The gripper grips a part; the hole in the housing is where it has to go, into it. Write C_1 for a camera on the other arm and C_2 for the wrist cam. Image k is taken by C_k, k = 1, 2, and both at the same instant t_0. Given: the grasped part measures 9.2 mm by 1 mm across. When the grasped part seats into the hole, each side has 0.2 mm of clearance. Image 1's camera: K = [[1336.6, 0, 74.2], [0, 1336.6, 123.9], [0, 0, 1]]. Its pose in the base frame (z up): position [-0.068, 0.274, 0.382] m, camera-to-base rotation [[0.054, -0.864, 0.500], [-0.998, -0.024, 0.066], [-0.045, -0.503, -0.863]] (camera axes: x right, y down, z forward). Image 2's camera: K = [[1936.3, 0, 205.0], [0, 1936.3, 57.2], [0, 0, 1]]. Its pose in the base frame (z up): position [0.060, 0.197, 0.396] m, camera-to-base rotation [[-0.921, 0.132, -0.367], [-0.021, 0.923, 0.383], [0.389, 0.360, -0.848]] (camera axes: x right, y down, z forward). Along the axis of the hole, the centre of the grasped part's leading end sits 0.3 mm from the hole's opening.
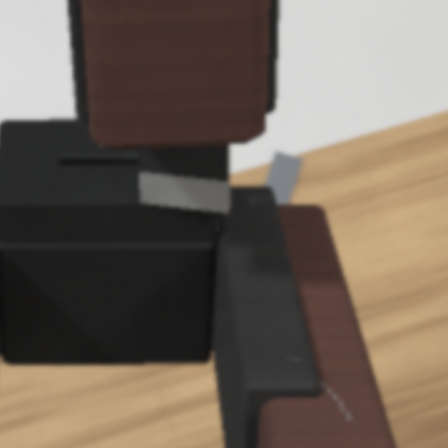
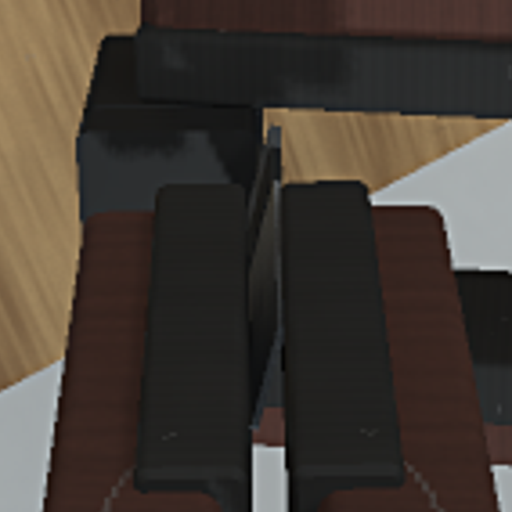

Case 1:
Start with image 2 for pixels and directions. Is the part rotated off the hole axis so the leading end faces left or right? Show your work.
Leading end at (263, 171)
30 mm back along its center line: (267, 364)
If it were straight, that would be at (256, 349)
The difference has a component of 12.4 px right
At about 13.58 px/mm, that's 12.4 / 13.58 = 0.9 mm
Its rear end leans asin(0.9 / 30) = 2° that way, so its leading end points left
Answer: Left
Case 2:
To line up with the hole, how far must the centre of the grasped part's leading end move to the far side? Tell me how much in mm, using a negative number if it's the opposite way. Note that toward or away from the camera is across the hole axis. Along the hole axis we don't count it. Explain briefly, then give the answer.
Image 2: leading end at (263, 171), hole at (170, 253)
Image 1: leading end at (185, 204), hole at (104, 159)
Let g be the gap along the axis, d the offset away from image 2's camera, and s the offset to the right in image 2
s ≈ 7.6 mm
In image 2 it looks -8.2 mm out along the axis: 0.48 g + 0.88 d - 0.04 s = -8.2
In image 1 it looks -4.7 mm out along the axis: 0.81 g + 0.06 d - 0.58 s = -4.7
Solving: g = 0.3 mm, d = -9.1 mm
Answer: 9.1
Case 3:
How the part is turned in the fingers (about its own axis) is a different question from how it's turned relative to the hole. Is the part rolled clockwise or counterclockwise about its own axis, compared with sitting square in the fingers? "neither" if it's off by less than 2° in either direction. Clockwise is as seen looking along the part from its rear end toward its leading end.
Clockwise
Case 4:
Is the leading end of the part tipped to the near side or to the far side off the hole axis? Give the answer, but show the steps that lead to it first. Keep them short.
Leading end at (263, 171)
30 mm back along its center line: (267, 364)
If it were straight, that would be at (256, 349)
The difference has a component of 14.9 px to the far side
At about 11.75 px/mm, that's 14.9 / 11.75 = 1.3 mm
Its rear end leans asin(1.3 / 30) = 2° that way, so its leading end points to the near side
Answer: Near side
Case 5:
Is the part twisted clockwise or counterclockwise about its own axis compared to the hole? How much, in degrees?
Clockwise, 14°
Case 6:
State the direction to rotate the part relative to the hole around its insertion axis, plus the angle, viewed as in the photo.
counterclockwise, 14°
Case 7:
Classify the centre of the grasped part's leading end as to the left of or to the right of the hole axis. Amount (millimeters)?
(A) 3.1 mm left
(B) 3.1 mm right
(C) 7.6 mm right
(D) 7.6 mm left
C
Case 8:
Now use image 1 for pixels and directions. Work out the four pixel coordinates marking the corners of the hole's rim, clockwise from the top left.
(60, 156), (148, 155), (149, 163), (60, 163)
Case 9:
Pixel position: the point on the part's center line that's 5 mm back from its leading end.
(184, 166)
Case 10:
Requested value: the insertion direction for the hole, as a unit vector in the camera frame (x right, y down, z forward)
[0.02, 0.82, 0.57]
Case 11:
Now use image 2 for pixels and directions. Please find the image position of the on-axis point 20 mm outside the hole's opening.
(156, 372)
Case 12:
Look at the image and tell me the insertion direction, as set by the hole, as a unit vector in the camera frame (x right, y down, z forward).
[0.04, -0.38, 0.92]
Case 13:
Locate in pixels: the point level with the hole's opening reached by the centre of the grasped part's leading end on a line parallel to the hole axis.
(263, 169)
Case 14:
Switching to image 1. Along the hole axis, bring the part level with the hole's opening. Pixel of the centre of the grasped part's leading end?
(184, 207)
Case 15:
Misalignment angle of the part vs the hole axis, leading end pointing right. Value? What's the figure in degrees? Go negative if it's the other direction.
3
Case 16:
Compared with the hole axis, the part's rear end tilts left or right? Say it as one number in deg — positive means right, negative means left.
-3
